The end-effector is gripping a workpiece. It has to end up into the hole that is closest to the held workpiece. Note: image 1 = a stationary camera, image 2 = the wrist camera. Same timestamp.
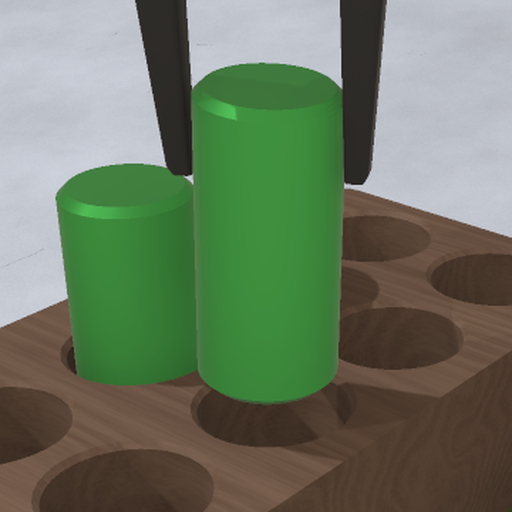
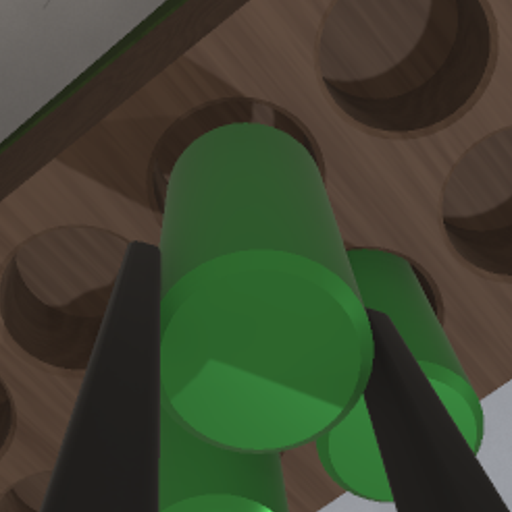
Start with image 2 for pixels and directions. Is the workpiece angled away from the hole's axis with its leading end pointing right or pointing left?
Right

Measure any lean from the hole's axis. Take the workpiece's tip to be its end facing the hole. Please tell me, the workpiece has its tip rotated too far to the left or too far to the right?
Too far to the right.

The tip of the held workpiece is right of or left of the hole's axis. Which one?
Right

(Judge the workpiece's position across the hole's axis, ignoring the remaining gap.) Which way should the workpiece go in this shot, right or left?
It should go left.

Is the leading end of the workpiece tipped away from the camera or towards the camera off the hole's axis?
Away

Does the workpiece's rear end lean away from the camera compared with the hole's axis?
No

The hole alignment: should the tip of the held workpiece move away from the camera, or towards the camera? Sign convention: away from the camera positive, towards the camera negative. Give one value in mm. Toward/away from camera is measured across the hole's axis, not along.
1

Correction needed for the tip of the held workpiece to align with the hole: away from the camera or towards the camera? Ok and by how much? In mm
Away, 1 mm
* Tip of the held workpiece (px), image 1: [268, 371]
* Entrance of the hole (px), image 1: [274, 403]
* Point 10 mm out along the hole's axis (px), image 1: [272, 364]
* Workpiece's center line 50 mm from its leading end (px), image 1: [269, 163]
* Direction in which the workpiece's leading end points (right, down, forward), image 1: [-0.09, 0.87, 0.49]
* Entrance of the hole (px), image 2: [236, 182]
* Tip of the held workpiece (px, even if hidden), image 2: [245, 194]
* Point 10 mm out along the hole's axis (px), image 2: [239, 201]
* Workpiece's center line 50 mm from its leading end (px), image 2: [255, 306]
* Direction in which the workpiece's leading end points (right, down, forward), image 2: [-0.01, -0.29, 0.96]
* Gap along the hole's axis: 9 mm
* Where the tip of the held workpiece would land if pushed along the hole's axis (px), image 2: [242, 178]
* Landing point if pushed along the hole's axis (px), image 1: [269, 405]
